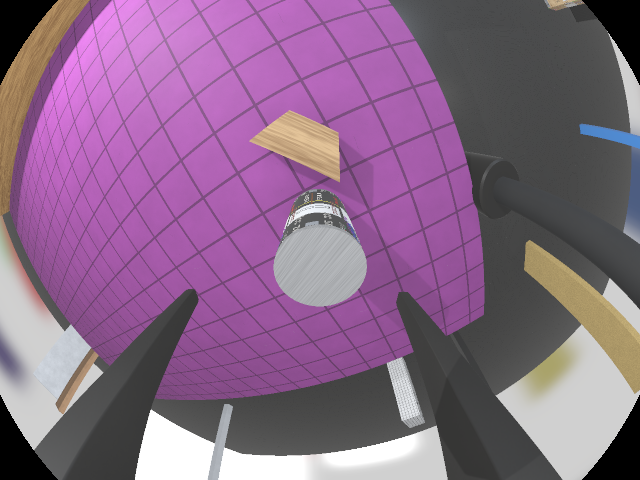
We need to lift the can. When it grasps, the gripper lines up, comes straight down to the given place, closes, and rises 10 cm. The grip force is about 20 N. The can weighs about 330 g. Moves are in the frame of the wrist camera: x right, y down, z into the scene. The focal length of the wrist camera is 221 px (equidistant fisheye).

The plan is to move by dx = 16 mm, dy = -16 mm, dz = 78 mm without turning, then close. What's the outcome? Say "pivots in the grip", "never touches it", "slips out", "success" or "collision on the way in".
success

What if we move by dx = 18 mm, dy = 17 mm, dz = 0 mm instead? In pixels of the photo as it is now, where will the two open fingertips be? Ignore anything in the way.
(231, 330) and (426, 326)

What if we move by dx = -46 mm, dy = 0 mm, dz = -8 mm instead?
(129, 288) and (301, 304)

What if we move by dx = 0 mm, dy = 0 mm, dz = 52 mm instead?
(233, 278) and (373, 279)

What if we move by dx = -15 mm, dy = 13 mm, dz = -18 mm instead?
(158, 325) and (375, 339)

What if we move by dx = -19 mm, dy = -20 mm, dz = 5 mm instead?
(172, 253) and (358, 255)

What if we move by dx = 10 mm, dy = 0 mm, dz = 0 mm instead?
(214, 296) and (416, 296)

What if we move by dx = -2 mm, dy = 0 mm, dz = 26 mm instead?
(216, 285) and (380, 286)
